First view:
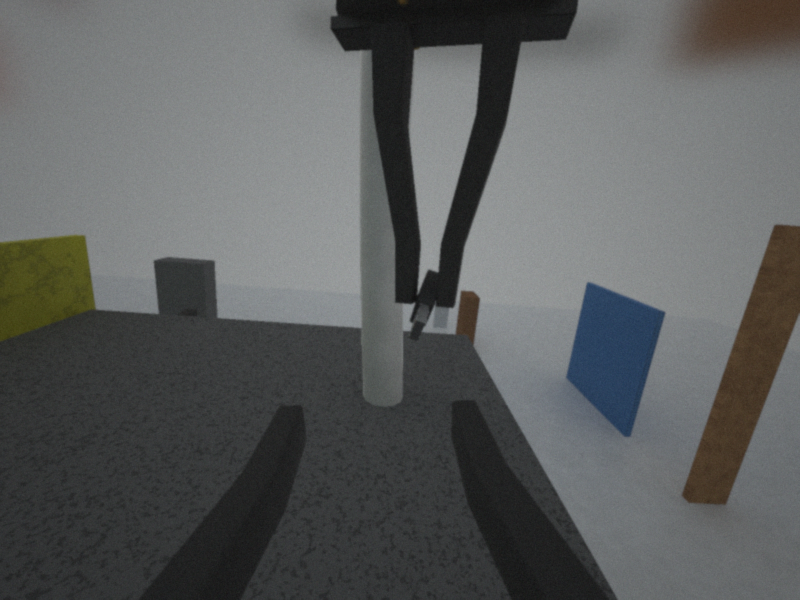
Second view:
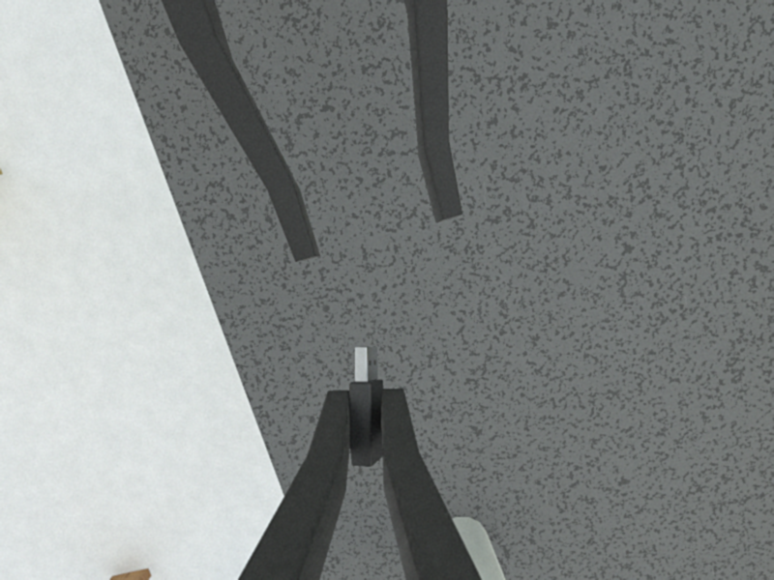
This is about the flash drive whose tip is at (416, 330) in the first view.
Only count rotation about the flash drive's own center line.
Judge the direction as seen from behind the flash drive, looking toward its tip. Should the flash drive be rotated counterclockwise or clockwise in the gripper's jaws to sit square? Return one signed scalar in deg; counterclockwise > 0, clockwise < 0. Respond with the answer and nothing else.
-18
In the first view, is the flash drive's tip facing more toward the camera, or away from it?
Toward
